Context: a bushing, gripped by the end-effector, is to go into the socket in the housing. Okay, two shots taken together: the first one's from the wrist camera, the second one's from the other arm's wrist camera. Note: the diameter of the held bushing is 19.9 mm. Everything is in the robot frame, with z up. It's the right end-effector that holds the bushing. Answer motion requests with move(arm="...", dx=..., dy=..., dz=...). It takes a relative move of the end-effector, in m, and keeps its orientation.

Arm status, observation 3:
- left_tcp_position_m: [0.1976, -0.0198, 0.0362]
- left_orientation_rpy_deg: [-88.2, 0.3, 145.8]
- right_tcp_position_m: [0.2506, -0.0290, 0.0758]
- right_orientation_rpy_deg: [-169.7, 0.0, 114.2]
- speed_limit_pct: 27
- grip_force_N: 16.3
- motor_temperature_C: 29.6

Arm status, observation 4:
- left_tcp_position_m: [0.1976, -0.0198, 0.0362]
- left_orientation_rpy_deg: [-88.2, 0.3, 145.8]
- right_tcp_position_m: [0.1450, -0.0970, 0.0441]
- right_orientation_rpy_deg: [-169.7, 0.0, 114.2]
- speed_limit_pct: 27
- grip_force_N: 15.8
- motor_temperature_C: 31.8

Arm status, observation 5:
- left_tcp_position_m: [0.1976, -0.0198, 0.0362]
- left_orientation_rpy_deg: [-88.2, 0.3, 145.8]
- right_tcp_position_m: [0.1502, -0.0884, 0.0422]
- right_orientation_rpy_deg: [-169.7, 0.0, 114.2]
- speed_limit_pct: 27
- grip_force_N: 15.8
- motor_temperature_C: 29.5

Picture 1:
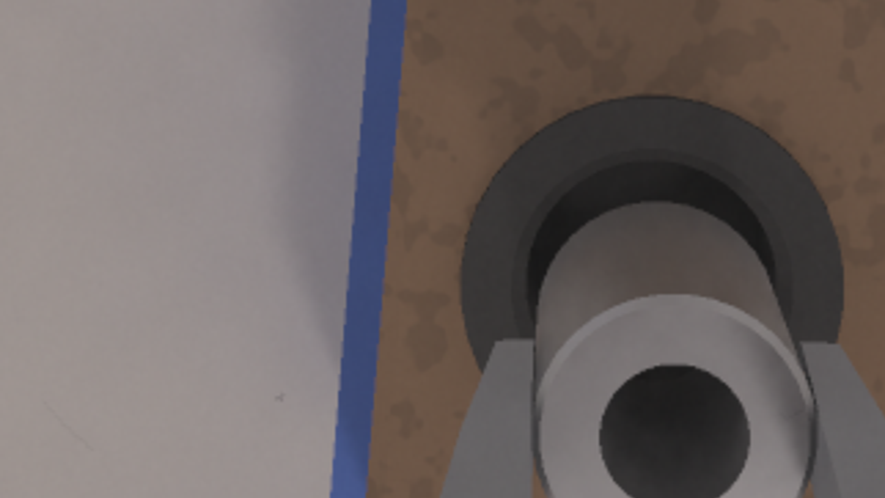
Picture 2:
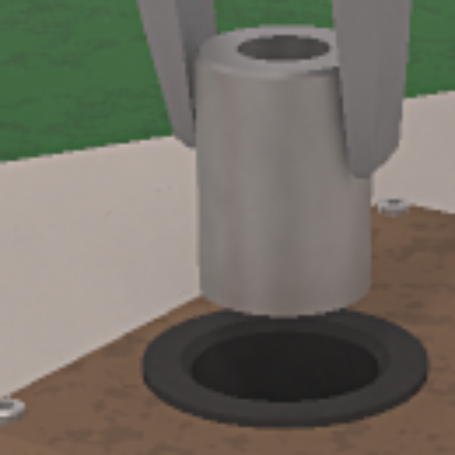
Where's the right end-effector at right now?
[0.1502, -0.0884, 0.0422]

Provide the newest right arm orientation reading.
[-169.7, 0.0, 114.2]

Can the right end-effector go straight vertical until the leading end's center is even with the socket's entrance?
move(arm="right", dx=0.0000, dy=0.0000, dz=-0.0095)
